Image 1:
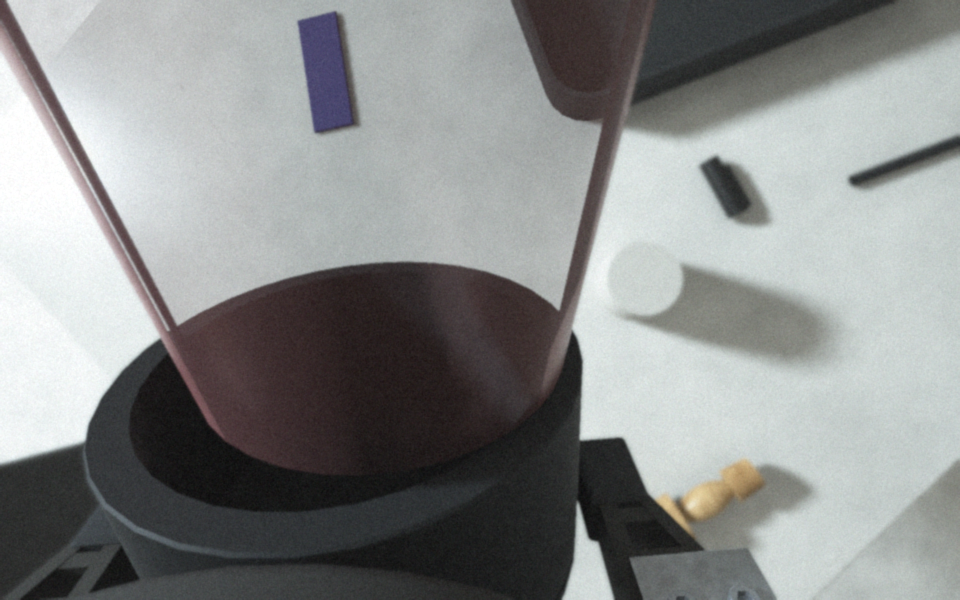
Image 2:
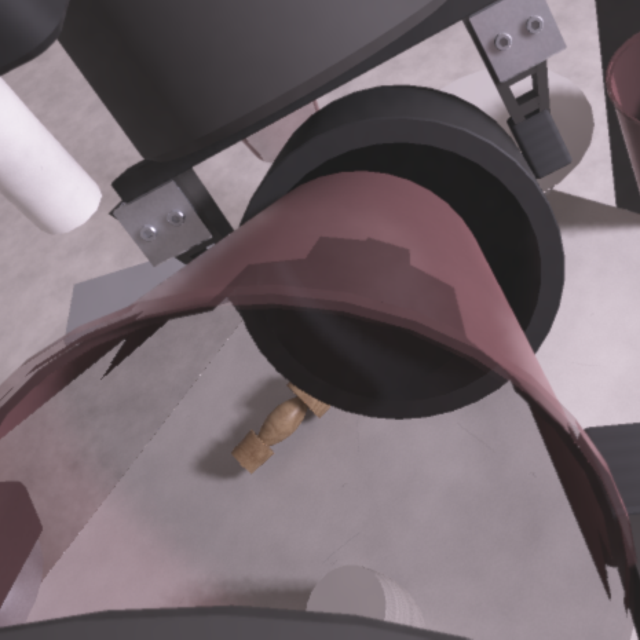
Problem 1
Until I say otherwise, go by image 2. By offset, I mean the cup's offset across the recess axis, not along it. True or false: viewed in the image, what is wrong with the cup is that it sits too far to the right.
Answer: False

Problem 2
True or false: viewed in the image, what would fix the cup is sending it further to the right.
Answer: True

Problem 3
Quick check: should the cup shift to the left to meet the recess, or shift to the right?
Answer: It should shift to the right.

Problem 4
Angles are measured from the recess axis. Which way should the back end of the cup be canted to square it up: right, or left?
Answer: It should be canted right.
